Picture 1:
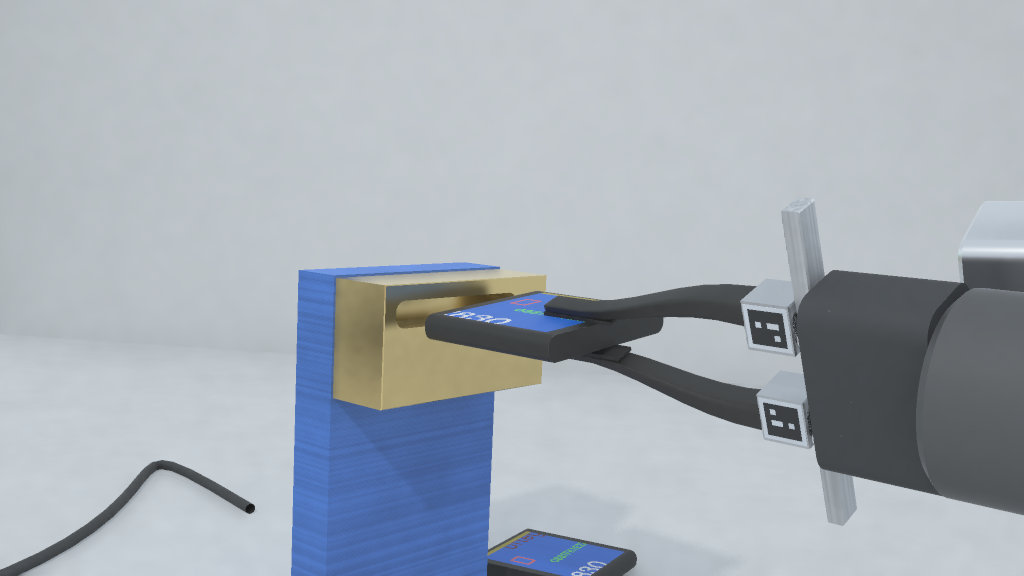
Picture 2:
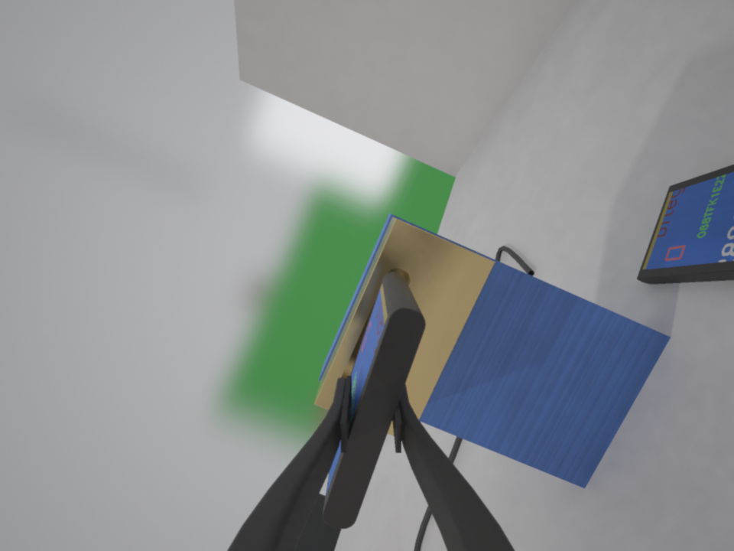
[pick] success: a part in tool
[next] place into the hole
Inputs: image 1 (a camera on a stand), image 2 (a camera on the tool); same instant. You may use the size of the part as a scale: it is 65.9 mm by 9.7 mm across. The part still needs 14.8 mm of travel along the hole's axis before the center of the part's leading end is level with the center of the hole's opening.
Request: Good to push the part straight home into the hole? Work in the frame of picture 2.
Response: No. Turn the part 5 degrees clockwise, as seen from its back end. Then guide it straight in.

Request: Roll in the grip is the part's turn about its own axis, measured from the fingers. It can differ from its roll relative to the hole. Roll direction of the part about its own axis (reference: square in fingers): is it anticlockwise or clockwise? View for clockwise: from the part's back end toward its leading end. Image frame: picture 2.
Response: Clockwise
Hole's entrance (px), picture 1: (459, 309)
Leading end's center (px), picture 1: (486, 313)
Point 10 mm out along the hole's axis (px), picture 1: (477, 312)
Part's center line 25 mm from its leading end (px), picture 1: (535, 321)
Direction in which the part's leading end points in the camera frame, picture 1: [-0.74, -0.10, 0.67]
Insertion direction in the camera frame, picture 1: [-0.74, -0.10, 0.67]
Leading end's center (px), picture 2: (371, 348)
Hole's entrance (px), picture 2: (371, 338)
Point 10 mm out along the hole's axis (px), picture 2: (371, 345)
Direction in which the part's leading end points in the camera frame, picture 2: [0.00, -0.16, 0.99]
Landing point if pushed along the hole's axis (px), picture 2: (371, 337)
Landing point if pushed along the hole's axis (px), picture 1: (459, 309)
